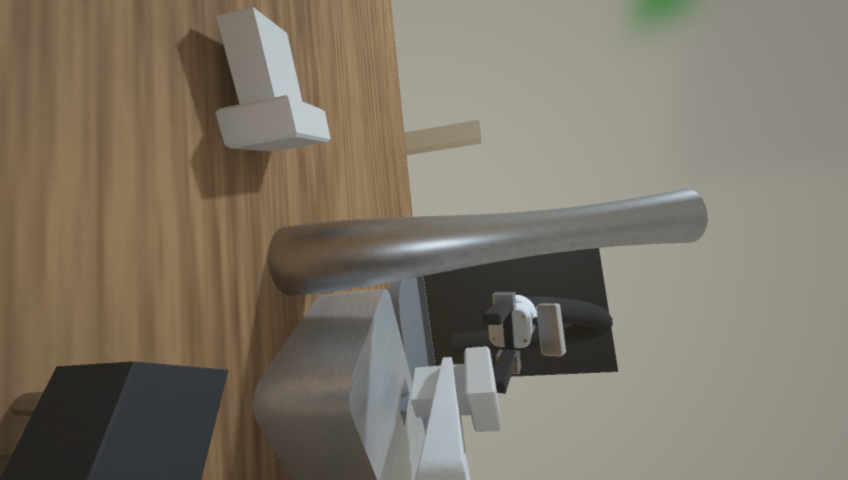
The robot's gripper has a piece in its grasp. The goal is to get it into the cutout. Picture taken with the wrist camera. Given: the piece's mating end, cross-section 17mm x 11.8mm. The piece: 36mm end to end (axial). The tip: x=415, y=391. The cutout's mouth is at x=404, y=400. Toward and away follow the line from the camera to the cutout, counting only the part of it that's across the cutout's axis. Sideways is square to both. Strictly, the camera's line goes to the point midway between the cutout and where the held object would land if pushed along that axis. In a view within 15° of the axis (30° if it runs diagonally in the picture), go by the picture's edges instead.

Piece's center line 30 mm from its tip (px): x=480, y=387
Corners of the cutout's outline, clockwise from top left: x=404, y=376, x=409, y=393, x=404, y=426, x=399, y=409
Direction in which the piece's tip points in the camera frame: [-0.97, 0.15, 0.18]
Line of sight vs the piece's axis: 75 degrees
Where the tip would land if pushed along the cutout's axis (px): x=401, y=392
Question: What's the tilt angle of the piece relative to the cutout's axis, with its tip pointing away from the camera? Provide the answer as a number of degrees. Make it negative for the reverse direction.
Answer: 3
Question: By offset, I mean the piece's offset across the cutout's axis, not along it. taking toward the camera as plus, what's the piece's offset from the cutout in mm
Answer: +6.6 mm
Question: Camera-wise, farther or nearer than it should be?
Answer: Nearer
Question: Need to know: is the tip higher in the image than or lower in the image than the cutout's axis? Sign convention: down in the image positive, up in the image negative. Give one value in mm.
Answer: -3.6
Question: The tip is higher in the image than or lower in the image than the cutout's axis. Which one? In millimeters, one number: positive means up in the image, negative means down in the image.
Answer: 3.6
